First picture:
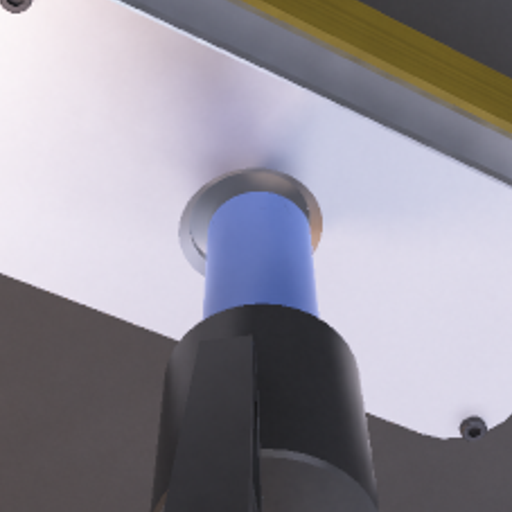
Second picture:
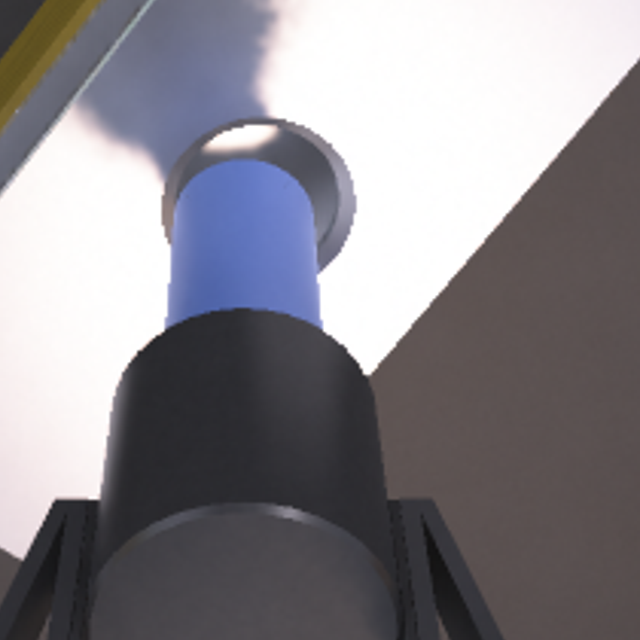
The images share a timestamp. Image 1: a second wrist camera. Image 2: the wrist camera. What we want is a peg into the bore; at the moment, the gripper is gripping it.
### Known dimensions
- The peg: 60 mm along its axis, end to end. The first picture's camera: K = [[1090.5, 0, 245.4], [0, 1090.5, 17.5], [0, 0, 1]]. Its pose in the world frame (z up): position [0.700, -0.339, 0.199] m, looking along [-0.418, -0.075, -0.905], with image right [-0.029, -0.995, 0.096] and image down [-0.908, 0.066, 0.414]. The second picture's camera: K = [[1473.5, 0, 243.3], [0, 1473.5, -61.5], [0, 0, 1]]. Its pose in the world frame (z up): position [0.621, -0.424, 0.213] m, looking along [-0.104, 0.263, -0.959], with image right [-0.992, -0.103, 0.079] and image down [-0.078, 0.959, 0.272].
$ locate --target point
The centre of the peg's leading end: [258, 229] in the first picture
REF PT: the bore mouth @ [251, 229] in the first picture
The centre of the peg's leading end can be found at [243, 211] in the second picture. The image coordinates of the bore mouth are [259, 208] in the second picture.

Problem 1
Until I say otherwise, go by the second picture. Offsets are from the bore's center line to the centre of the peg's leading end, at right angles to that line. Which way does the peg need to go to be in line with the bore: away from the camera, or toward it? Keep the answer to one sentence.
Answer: It needs to go away from the camera.

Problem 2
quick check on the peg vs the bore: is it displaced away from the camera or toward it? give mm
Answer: toward the camera, 1.5 mm

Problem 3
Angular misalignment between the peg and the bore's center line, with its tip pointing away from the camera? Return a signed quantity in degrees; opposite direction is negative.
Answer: -4
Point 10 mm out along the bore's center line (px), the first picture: [257, 269]
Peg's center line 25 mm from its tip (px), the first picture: [260, 332]
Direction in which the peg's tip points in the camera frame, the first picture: [0.00, -0.35, 0.94]
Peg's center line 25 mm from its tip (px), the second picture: [243, 348]
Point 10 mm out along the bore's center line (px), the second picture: [267, 249]
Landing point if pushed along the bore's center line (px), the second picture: [241, 199]
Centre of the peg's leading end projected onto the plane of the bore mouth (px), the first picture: [256, 218]
